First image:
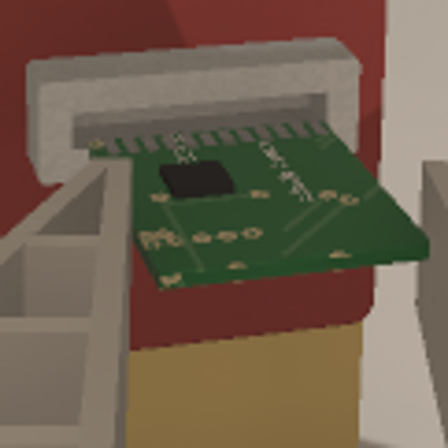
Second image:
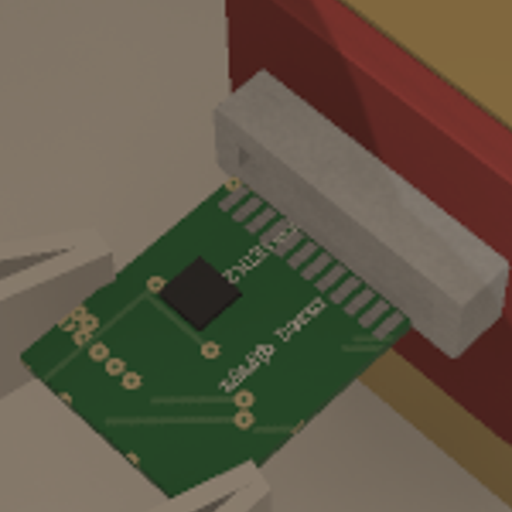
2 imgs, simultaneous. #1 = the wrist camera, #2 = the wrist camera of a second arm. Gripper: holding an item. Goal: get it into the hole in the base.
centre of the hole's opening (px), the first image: [202, 120]
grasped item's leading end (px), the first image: [207, 137]
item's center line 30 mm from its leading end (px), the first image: [297, 265]
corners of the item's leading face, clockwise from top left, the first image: [87, 140], [323, 119], [322, 133], [87, 155]
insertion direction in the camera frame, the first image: [-0.26, -0.25, 0.93]
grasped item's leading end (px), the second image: [321, 249]
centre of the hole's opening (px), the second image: [333, 232]
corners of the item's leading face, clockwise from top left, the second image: [235, 174], [412, 319], [411, 327], [235, 183]
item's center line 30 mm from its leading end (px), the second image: [108, 436]
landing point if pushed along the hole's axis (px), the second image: [333, 239]
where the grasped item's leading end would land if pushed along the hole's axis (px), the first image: [203, 130]

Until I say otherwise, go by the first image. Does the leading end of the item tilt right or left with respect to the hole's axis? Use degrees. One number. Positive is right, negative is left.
0

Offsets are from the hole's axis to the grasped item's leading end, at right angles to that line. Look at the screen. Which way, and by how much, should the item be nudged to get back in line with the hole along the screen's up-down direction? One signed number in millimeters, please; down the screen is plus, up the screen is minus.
-1 mm

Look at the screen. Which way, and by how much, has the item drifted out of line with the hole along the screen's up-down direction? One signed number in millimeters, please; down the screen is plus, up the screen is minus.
+1 mm
